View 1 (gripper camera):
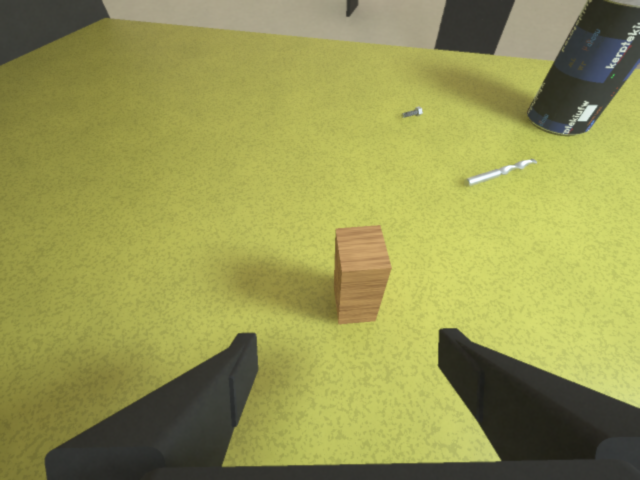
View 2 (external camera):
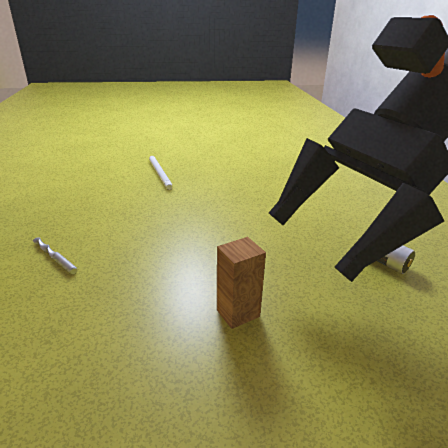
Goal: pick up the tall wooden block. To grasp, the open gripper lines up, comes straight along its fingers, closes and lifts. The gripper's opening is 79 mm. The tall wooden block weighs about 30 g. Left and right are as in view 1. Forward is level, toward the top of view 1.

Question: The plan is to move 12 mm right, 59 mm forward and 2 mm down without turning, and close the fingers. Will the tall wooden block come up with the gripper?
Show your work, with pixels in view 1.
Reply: Open fingertips: (292, 247) and (433, 243)
Their height above the table: 62 mm
Way in: clear.
The fingers overlap it by 15 mm from their tips.
Width at the pads: 26 mm
Once gripped, the pads press on it head-on.
Weight: about 30 g
Center of mass: (357, 279)
The pads can hold that.
Answer: Yes

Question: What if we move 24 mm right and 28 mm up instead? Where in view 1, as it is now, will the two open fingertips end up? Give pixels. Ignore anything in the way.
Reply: (310, 326) and (526, 321)

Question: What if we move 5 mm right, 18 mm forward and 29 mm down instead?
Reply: (280, 335) and (423, 331)
